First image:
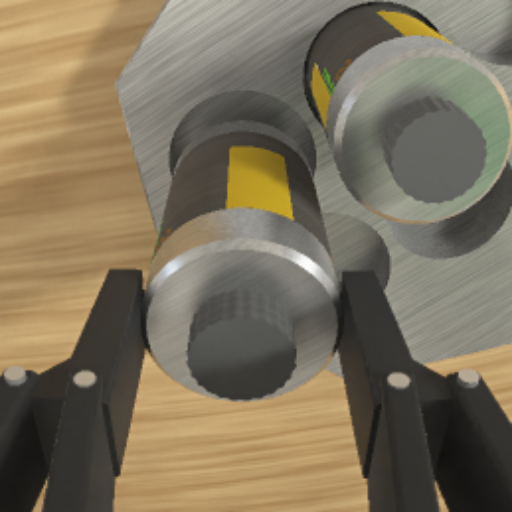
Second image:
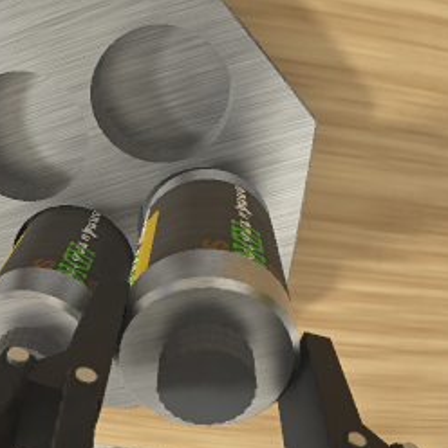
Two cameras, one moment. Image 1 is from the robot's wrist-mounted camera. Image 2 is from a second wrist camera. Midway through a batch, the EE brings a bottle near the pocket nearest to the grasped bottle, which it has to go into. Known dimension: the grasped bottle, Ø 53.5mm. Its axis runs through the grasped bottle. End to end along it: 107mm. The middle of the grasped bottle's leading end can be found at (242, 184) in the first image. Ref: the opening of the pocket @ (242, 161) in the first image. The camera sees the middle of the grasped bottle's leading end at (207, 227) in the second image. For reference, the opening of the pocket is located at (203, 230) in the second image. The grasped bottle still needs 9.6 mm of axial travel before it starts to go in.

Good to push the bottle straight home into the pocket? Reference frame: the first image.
No. Shift the bottle 5.8 mm nearer to the camera. Then guide it straight in.
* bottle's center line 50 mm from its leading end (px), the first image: (242, 248)
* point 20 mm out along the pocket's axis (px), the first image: (242, 181)
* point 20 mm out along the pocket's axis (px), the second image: (203, 250)
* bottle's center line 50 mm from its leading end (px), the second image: (207, 285)
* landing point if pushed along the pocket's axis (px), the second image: (207, 218)
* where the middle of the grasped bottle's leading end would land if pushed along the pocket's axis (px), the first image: (242, 174)
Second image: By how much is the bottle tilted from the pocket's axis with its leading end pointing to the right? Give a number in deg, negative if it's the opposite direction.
0
